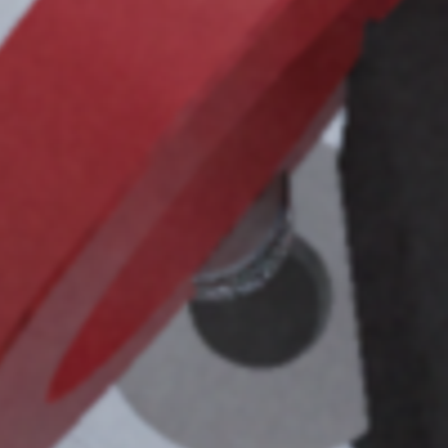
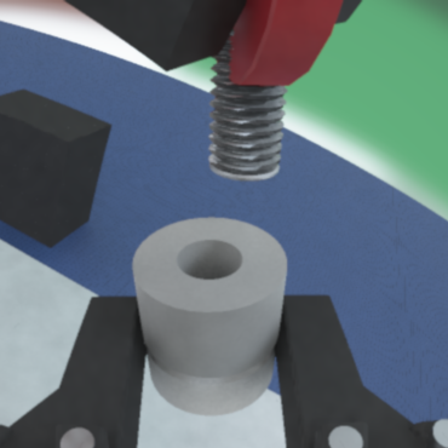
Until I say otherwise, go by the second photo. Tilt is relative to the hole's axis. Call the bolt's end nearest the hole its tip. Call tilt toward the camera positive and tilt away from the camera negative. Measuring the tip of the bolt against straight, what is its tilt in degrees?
+3°
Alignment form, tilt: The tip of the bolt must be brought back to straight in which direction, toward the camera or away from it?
The tip must be brought back 3° away from the camera.
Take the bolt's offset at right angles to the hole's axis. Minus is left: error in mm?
4.9 mm
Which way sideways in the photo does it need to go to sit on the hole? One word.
left
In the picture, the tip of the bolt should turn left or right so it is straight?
right
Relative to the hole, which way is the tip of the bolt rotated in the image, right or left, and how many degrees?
Left, 2 degrees
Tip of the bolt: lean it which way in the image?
Right
